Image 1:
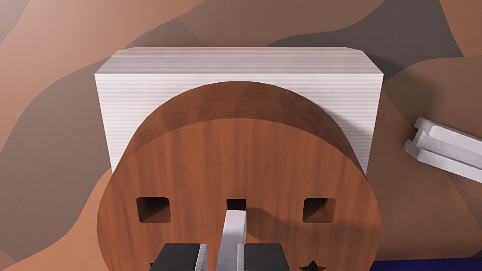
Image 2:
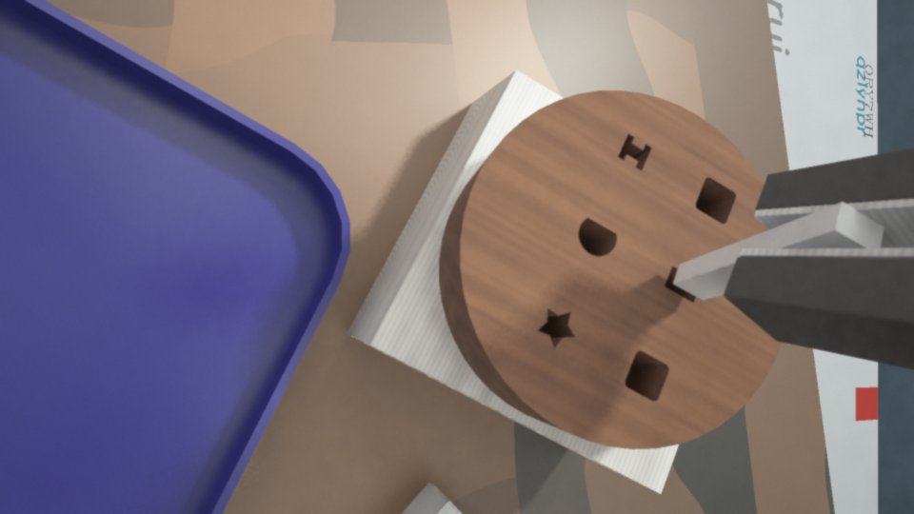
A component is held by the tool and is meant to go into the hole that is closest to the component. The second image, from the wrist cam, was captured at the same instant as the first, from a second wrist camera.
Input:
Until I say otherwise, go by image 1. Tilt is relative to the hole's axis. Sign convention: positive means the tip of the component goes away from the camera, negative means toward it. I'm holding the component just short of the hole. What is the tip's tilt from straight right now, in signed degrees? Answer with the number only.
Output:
-2
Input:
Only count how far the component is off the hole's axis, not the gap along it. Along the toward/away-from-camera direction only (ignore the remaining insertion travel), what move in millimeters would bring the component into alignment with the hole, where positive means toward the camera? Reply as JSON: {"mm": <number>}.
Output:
{"mm": 0.6}
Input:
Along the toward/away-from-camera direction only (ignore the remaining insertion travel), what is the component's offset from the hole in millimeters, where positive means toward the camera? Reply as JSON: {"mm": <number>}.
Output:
{"mm": -0.6}
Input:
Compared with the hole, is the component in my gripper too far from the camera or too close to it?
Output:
It's too far from the camera.
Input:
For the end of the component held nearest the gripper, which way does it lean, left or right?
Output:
left
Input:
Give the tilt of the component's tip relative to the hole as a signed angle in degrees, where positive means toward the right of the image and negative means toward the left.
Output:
+5°
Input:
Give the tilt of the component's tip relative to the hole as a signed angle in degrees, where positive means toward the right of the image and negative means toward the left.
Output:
+5°
